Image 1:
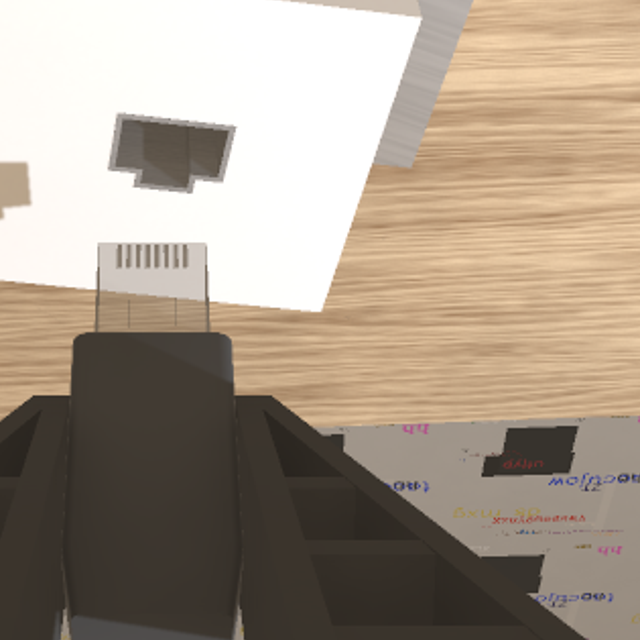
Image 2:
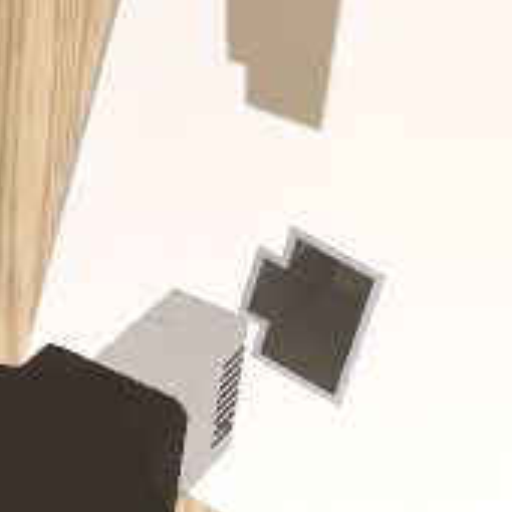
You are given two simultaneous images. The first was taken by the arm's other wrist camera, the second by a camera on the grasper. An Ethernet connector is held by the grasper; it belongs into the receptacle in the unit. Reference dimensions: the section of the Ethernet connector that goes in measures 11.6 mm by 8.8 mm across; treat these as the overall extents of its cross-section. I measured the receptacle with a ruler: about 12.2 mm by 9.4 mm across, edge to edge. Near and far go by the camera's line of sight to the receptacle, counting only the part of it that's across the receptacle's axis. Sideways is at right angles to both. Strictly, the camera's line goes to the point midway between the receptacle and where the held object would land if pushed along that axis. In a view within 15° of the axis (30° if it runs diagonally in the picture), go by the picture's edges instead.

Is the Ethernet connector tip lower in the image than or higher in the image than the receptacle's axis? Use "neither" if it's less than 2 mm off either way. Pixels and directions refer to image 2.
Higher
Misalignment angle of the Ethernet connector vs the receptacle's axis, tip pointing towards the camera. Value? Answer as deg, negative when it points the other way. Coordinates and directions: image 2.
0.0
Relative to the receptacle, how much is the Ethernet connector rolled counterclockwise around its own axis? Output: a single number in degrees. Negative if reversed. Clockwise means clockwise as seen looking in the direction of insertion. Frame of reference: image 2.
+8.3
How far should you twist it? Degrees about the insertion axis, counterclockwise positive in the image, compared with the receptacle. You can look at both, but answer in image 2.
-8.3
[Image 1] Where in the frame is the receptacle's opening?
(171, 148)
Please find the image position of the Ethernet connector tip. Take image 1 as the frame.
(152, 263)
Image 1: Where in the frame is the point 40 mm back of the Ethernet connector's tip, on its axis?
(152, 587)
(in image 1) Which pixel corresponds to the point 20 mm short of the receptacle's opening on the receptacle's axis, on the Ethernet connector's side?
(173, 272)
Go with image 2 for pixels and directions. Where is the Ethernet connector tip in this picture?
(203, 366)
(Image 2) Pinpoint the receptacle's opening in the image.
(315, 316)
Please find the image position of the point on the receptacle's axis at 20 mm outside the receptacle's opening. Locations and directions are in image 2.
(206, 428)
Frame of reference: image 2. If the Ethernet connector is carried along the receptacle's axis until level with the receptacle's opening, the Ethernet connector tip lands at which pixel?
(290, 282)
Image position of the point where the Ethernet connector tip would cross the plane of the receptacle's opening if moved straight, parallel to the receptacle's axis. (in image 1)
(152, 166)
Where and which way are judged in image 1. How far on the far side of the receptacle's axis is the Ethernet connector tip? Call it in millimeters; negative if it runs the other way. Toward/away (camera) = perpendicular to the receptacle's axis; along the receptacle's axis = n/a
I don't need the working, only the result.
+2.7
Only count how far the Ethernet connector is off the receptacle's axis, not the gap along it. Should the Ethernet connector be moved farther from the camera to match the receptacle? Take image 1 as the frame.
No
